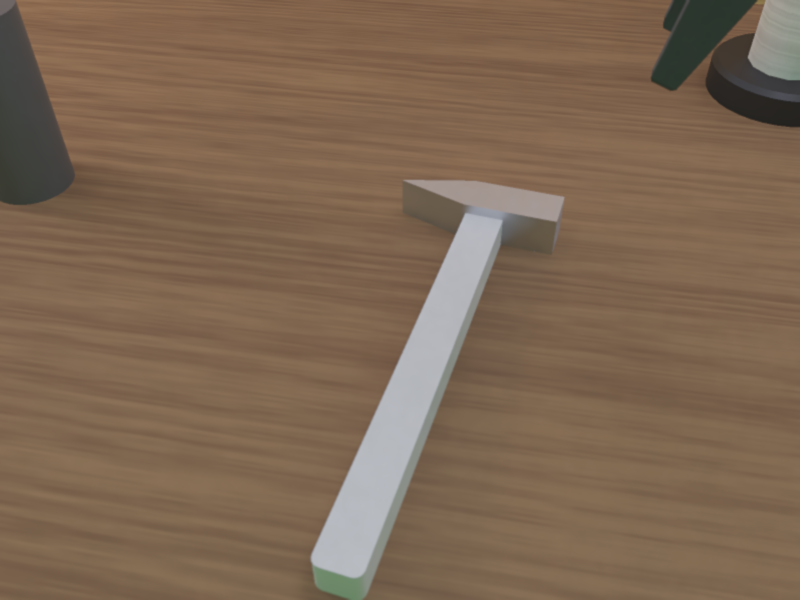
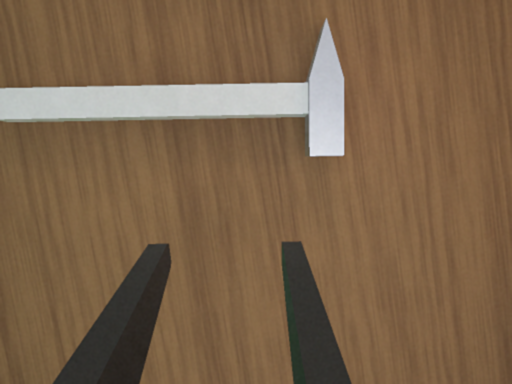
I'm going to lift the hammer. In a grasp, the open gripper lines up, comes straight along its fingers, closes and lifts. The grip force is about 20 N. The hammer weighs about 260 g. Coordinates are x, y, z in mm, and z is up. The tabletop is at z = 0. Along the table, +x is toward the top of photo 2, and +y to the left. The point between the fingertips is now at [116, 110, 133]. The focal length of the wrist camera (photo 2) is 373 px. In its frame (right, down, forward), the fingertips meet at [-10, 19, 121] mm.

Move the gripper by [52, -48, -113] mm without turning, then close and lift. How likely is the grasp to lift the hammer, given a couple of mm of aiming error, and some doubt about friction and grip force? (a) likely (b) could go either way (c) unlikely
b

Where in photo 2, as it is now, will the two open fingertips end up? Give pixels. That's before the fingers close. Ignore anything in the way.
[288, 125] and [347, 124]

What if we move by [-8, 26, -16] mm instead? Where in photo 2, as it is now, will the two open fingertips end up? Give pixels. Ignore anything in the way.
[110, 264] and [208, 262]

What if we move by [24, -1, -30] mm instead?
[189, 175] and [279, 173]

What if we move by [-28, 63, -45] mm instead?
[53, 290] and [133, 289]

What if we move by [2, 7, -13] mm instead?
[159, 239] and [260, 237]
